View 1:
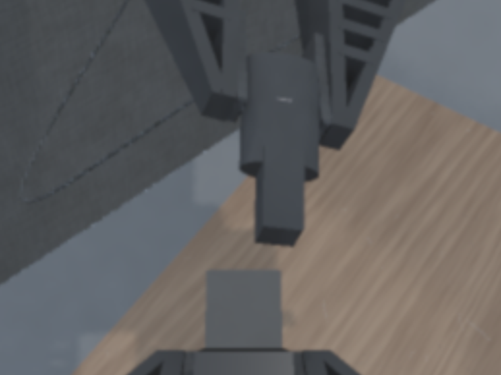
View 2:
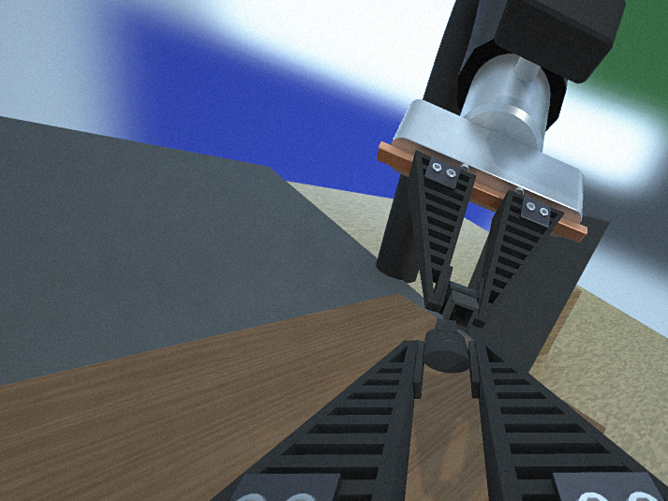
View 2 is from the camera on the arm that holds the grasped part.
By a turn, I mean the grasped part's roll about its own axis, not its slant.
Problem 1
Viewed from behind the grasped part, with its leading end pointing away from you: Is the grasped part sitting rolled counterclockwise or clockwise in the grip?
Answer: clockwise
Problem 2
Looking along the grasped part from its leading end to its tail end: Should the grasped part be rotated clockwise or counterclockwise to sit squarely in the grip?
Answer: clockwise
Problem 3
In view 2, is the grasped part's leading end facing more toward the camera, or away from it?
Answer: away
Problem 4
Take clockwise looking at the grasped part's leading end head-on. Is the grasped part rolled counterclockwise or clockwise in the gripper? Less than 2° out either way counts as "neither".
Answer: counterclockwise
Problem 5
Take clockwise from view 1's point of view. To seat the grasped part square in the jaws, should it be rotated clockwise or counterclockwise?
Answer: clockwise
